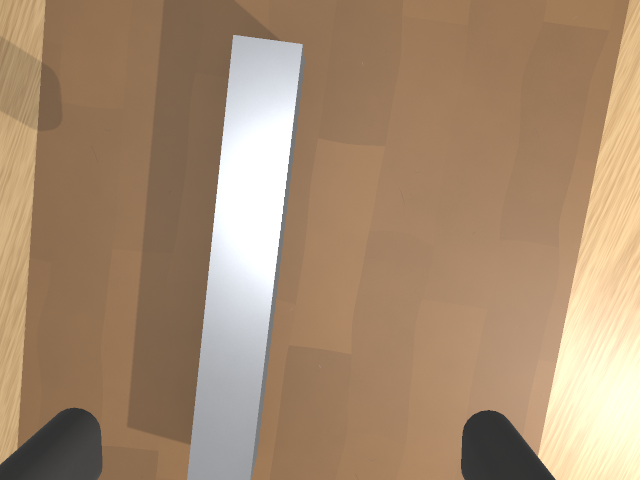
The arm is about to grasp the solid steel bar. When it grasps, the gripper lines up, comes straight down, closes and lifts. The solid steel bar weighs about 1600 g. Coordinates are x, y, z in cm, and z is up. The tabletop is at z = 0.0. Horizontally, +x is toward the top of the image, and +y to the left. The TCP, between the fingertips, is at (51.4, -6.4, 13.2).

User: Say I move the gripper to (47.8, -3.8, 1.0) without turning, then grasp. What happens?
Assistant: It swings in the fingers, since they grip too far from its center of mass.

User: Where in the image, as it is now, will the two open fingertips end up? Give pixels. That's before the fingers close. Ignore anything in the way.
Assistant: (161, 383) and (342, 384)

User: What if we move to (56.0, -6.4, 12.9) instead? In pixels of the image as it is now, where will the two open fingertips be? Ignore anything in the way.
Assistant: (99, 273) and (463, 275)

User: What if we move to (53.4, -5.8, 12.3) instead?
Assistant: (94, 360) and (432, 362)

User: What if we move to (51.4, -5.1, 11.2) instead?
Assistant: (92, 409) and (400, 411)

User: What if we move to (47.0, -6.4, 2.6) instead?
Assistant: (204, 412) and (395, 413)

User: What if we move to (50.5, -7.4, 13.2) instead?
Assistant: (143, 475) and (495, 477)
